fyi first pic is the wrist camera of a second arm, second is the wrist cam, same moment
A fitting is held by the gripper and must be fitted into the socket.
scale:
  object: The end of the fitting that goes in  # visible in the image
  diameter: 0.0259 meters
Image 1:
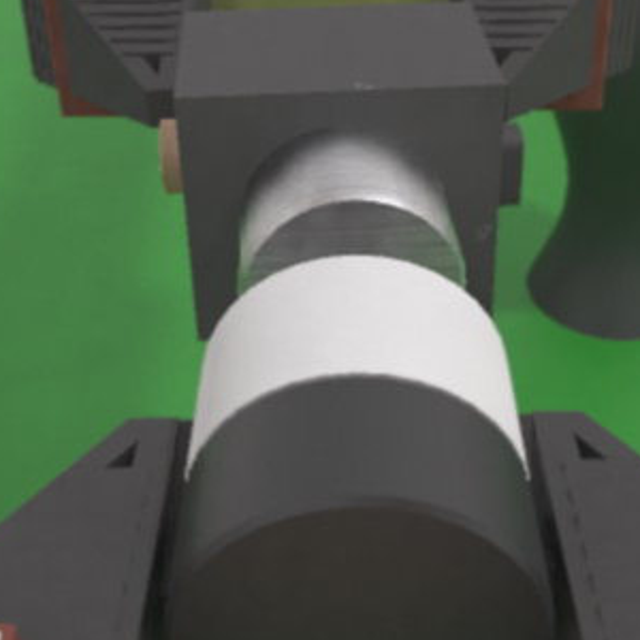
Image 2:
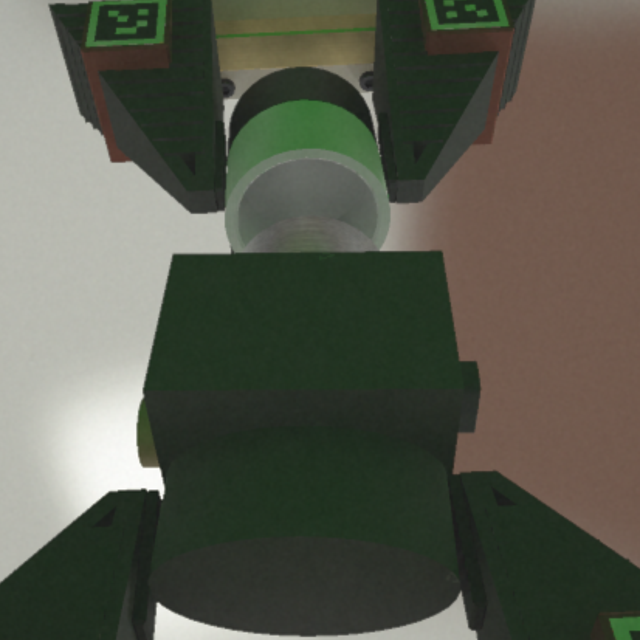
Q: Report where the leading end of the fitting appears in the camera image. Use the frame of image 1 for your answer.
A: [353, 294]

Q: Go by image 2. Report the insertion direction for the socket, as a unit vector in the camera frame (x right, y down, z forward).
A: [-0.04, -0.68, 0.73]

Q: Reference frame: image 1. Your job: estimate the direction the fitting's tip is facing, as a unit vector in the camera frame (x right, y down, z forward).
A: [0.08, 0.52, -0.85]

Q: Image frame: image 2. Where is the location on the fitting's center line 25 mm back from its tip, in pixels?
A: [308, 378]

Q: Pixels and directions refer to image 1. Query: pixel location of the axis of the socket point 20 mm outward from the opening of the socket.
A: [353, 274]

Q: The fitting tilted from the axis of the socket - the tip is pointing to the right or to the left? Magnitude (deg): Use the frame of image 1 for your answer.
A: 4 deg right

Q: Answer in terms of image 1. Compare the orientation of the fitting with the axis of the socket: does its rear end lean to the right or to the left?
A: Left

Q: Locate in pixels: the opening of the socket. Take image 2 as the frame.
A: [307, 222]

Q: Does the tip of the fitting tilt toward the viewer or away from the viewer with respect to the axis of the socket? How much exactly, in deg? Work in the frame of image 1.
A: 0 deg

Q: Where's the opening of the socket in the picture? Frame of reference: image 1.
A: [355, 383]

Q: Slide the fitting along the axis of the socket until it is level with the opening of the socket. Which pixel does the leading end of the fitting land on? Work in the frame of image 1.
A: [354, 383]

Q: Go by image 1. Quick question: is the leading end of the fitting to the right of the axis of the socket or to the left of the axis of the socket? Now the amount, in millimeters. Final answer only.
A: 0 mm

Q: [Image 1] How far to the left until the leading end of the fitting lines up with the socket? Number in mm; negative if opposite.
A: 0

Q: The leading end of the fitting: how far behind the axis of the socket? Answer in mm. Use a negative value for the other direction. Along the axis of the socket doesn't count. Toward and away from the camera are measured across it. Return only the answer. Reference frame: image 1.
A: 0

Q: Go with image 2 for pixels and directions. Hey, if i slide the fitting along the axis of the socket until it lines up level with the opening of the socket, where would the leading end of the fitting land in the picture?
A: [307, 222]

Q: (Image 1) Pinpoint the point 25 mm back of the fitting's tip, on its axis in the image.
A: [339, 187]

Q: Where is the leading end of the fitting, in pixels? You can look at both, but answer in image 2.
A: [311, 275]
